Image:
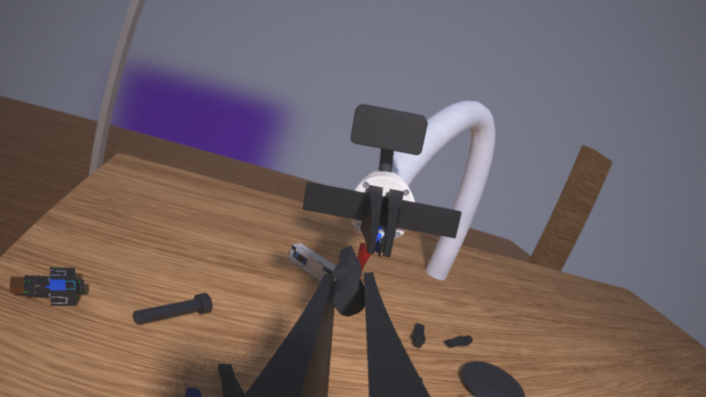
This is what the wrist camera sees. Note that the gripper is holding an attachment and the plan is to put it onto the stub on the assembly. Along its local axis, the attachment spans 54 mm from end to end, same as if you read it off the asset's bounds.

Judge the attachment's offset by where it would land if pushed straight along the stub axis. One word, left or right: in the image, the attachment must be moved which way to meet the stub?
right
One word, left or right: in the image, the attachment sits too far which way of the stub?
left
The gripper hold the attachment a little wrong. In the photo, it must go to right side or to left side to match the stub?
Right side
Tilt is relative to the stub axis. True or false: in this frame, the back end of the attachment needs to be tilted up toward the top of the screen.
True
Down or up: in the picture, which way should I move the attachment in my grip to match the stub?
up
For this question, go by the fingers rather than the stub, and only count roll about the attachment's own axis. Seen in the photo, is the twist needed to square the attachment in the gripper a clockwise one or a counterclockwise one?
It's a clockwise twist.
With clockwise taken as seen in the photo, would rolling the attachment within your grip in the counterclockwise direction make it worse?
Yes
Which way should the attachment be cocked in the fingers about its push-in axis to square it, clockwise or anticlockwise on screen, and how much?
clockwise, 22°
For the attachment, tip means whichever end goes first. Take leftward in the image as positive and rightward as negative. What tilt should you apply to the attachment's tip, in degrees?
-3°
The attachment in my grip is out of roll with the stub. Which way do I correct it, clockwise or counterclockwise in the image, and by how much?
Clockwise, by 35°.
